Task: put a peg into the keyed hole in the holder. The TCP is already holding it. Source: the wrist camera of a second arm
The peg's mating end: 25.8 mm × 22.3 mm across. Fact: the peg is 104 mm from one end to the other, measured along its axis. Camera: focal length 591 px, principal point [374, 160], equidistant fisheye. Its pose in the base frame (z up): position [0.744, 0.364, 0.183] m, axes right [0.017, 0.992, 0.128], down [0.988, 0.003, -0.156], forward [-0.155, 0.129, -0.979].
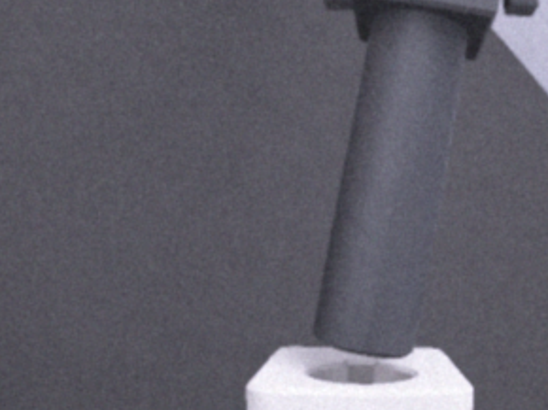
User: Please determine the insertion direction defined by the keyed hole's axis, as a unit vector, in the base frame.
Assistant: [1.00, -0.03, 0.00]
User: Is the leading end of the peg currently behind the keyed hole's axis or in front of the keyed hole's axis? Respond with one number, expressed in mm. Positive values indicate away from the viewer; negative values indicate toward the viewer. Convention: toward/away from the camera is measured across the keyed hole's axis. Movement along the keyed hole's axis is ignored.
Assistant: 2.2
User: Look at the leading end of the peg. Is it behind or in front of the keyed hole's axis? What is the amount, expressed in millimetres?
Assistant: 2.2 mm behind
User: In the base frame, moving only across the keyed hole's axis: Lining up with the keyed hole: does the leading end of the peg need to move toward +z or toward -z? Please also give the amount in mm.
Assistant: 2.2 mm +z
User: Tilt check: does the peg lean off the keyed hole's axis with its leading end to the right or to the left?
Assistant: Left
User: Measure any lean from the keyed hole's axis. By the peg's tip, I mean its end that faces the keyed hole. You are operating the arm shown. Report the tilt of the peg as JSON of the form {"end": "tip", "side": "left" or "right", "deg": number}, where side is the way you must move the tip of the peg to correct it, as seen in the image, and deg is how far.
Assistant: {"end": "tip", "side": "right", "deg": 10}
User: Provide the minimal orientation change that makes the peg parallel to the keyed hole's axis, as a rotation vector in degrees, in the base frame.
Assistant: [0, -2, 10]
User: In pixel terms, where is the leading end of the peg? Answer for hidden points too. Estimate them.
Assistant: [361, 347]
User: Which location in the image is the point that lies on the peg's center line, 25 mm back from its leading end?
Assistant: [383, 234]
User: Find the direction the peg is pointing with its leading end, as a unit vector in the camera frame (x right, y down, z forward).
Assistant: [-0.18, 0.97, -0.14]
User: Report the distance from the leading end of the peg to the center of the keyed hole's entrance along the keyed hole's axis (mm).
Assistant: 5.2
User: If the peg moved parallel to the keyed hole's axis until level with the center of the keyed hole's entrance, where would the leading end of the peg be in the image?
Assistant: [361, 370]
